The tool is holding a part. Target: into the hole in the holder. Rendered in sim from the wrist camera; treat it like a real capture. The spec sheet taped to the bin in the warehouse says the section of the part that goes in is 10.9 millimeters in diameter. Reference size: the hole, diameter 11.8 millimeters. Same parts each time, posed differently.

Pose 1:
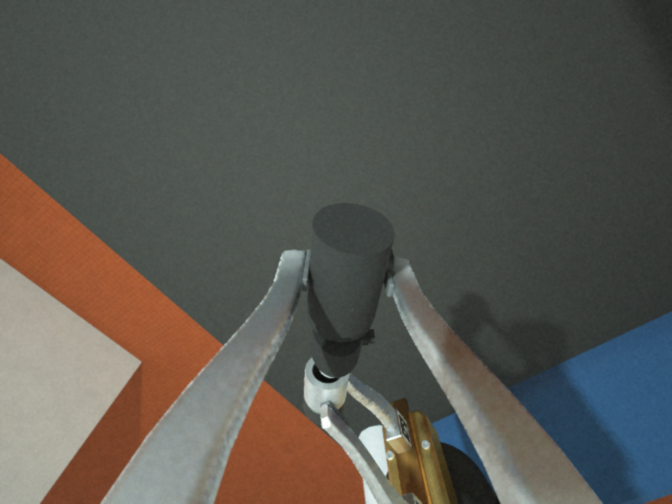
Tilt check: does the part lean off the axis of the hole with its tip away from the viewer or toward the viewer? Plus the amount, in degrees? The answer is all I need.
4° away
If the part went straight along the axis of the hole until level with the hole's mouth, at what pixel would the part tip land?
[331, 372]

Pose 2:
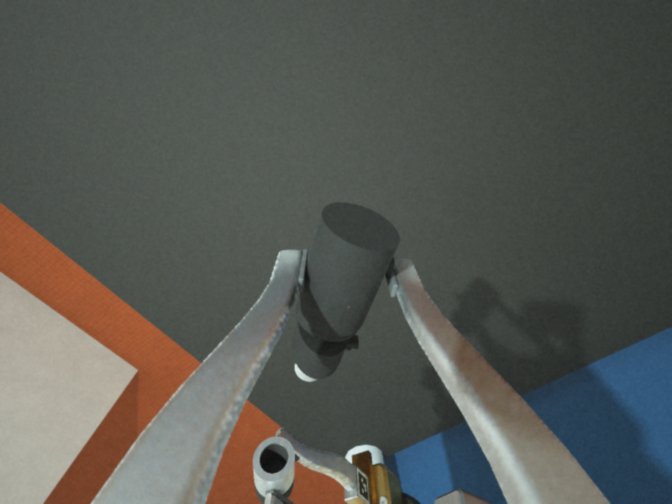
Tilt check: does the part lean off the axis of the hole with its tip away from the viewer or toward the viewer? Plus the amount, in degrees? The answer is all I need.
2° away
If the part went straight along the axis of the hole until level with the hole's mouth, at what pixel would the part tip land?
[304, 440]

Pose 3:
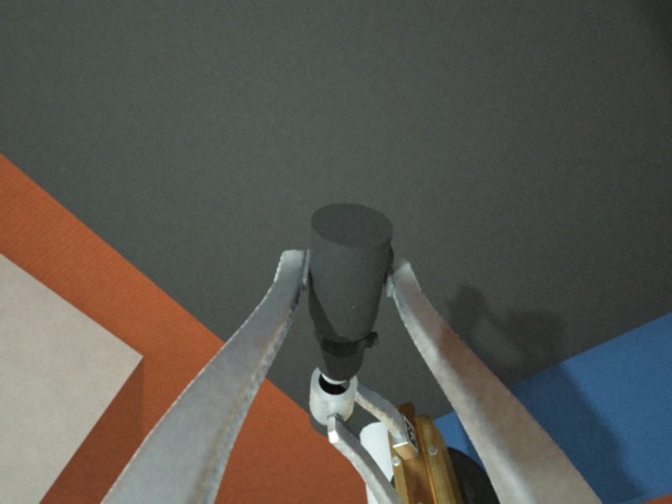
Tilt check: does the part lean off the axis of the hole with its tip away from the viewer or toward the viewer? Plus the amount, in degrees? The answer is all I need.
0°
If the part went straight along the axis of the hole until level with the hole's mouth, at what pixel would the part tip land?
[335, 377]

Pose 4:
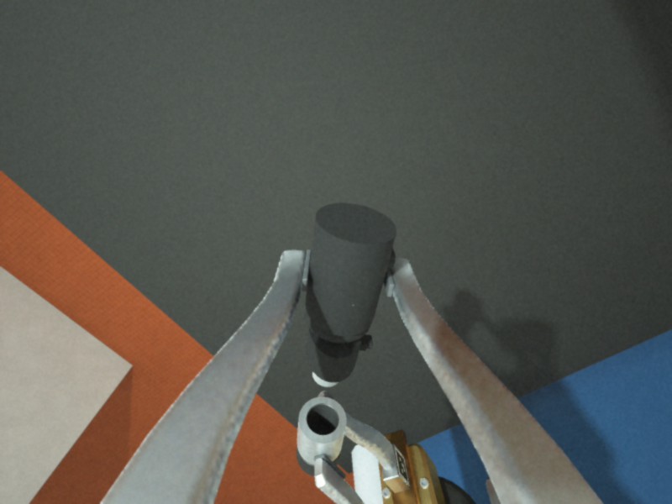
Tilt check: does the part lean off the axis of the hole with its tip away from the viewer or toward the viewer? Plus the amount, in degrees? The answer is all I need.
1° toward
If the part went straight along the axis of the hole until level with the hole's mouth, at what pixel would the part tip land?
[323, 397]

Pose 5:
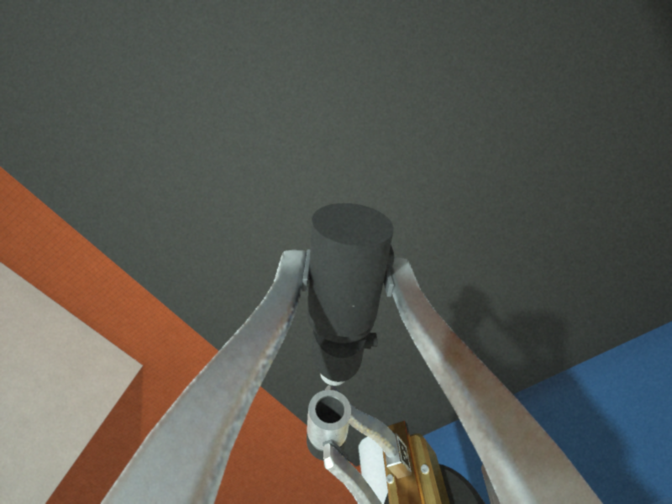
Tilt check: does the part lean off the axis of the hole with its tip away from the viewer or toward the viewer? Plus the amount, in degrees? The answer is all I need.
0°
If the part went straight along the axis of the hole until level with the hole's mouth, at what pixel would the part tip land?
[329, 408]

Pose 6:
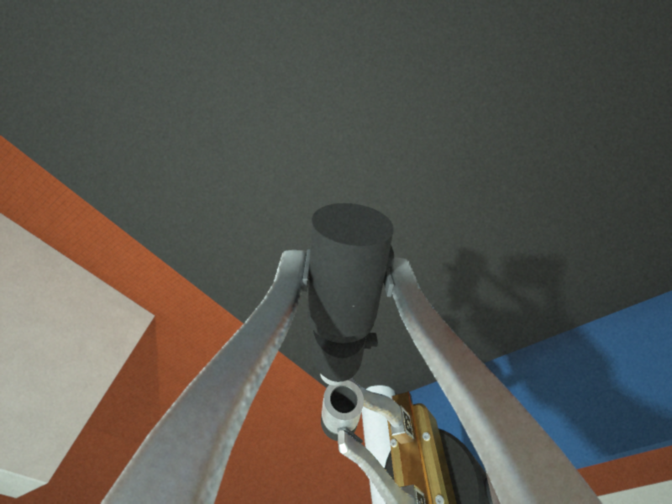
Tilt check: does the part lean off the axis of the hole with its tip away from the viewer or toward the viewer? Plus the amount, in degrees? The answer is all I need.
9° toward
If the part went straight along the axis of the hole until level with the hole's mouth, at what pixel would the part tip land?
[329, 404]

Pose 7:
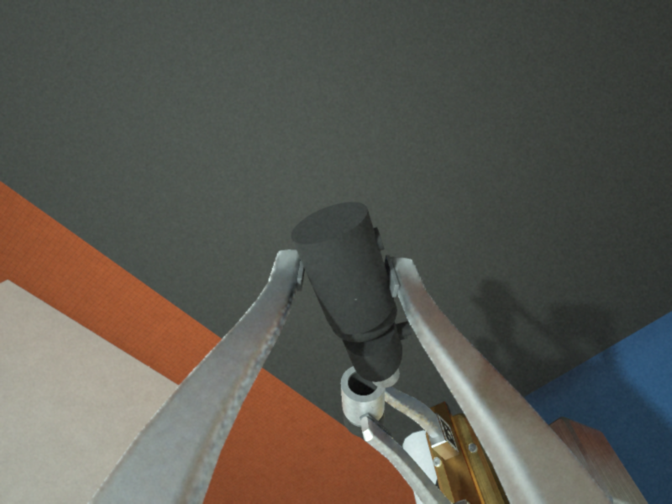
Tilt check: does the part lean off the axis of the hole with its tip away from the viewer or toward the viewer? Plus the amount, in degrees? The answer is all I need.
1° toward
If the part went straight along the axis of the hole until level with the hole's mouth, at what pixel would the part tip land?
[384, 396]

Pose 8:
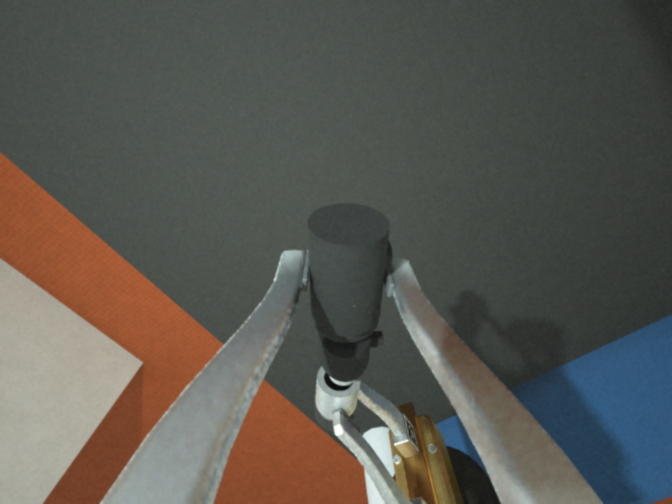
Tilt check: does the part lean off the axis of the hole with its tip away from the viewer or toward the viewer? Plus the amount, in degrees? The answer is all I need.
1° away
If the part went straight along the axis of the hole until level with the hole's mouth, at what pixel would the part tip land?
[341, 387]
